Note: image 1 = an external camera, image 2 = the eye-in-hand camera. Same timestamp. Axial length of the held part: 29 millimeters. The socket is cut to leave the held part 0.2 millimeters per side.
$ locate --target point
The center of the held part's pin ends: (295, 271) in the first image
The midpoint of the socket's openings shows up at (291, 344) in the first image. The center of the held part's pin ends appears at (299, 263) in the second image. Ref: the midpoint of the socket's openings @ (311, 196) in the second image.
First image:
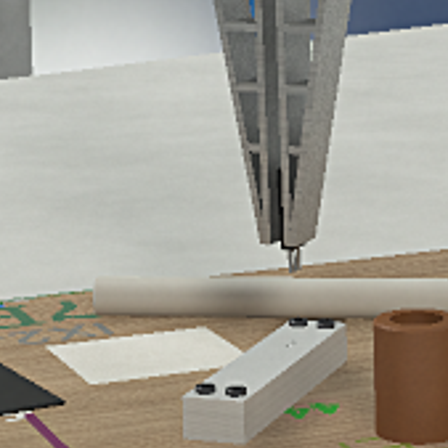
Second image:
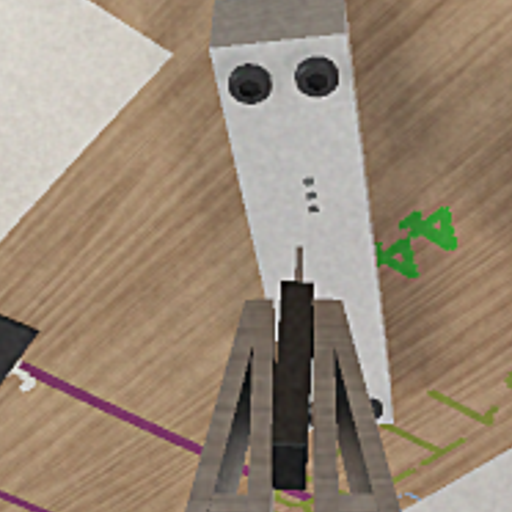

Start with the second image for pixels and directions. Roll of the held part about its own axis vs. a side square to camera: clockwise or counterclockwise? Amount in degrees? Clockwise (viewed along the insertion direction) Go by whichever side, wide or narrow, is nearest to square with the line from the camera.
Counterclockwise, 2°

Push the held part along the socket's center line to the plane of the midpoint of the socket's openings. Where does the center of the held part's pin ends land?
(299, 159)

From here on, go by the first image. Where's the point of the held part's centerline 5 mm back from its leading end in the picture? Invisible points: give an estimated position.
(294, 253)

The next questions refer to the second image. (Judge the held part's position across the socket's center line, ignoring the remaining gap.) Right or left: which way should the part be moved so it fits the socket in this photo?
right

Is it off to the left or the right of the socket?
left

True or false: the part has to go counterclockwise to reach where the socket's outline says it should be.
True.

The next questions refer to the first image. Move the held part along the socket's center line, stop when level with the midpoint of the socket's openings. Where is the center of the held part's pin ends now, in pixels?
(296, 337)

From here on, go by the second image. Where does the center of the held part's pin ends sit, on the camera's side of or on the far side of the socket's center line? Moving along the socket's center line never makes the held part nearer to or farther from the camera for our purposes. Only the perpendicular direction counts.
Camera's side

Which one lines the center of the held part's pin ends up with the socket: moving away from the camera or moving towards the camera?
Away

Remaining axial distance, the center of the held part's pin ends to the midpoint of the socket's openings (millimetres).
18.4 mm

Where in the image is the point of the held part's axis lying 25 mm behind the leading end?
(290, 439)

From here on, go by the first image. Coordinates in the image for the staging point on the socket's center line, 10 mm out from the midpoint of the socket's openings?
(290, 307)

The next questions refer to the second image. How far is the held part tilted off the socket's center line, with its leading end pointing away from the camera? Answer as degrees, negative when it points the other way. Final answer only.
1

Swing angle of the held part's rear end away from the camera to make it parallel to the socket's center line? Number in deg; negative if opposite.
1

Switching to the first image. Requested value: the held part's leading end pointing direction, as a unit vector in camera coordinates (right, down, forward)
[0.05, 1.00, 0.03]

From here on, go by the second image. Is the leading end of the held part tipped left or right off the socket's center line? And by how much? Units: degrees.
Right, 2°

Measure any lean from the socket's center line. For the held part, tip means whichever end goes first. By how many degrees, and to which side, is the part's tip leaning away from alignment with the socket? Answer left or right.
2 degrees, right

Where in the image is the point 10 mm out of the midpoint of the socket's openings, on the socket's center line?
(312, 250)

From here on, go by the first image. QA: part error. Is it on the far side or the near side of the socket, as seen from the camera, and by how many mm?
Far side, 6.5 mm
